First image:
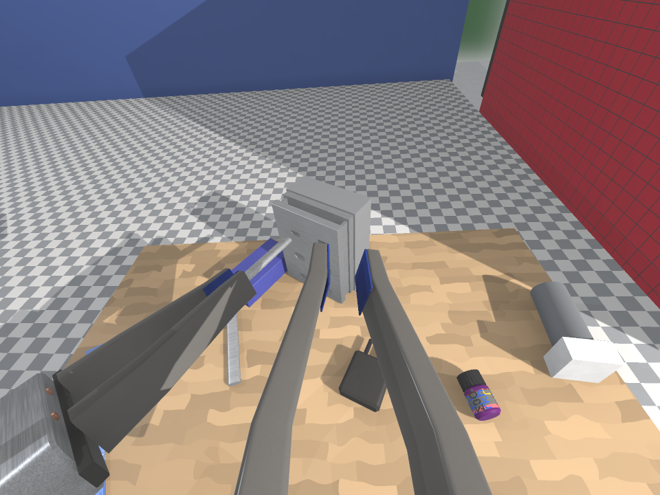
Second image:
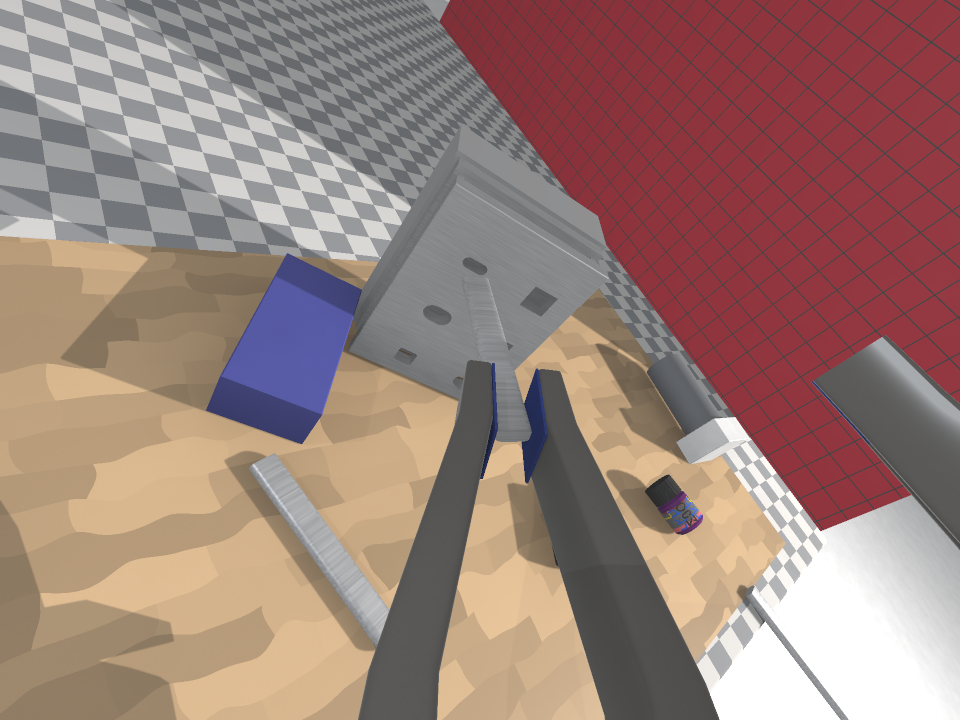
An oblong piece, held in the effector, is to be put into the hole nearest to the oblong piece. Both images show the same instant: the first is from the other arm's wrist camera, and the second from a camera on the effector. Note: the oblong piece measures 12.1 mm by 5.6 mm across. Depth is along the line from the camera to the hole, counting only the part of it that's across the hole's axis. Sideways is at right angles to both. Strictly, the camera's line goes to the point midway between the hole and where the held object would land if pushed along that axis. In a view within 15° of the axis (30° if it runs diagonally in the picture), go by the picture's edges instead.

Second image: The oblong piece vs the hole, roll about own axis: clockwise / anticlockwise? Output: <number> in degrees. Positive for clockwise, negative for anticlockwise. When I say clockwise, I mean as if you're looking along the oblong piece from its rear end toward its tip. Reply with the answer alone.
-23
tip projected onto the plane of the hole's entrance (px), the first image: (295, 232)
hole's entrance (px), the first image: (295, 233)
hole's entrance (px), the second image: (474, 266)
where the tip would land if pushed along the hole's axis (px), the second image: (476, 264)
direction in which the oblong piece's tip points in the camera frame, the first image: [0.48, -0.53, 0.69]
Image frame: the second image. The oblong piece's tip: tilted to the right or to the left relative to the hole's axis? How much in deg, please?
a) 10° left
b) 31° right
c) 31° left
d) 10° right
a
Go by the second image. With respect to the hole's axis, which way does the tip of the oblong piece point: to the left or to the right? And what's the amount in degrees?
left, 10°
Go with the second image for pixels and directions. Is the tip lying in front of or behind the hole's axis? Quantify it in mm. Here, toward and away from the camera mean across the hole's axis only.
in front, 1.0 mm
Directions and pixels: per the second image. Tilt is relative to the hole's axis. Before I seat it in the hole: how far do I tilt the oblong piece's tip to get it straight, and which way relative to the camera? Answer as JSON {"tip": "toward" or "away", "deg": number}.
{"tip": "toward", "deg": 3}
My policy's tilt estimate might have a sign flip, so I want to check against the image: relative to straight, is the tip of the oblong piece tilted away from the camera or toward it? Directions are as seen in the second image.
The tip is tilted away from the camera.
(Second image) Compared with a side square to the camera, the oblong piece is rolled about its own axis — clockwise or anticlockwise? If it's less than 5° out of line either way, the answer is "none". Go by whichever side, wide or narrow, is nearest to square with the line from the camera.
clockwise
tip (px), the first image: (287, 240)
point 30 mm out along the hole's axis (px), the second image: (472, 307)
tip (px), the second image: (475, 281)
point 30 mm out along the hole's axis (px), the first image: (275, 250)
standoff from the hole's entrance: 12.8 mm
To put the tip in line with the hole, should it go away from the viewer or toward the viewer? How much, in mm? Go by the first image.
away, 0.8 mm
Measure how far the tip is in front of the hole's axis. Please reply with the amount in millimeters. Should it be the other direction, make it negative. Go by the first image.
0.8
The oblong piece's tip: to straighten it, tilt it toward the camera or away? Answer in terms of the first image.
Toward, by 10°.
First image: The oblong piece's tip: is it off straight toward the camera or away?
Away, by 10°.
